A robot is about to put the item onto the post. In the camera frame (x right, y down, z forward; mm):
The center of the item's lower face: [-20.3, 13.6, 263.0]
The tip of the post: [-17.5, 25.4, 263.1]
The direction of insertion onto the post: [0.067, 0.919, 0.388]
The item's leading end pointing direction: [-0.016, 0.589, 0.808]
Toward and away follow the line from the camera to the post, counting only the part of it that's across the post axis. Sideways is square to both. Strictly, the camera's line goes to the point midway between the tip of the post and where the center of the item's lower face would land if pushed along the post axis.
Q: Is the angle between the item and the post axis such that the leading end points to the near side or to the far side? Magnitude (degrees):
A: 31.4° to the far side
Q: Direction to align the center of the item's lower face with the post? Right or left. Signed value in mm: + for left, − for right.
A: -2
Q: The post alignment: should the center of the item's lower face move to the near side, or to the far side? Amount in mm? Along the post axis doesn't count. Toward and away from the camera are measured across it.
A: 5 mm to the near side
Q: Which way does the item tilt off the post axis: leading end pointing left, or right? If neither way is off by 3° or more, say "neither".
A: neither
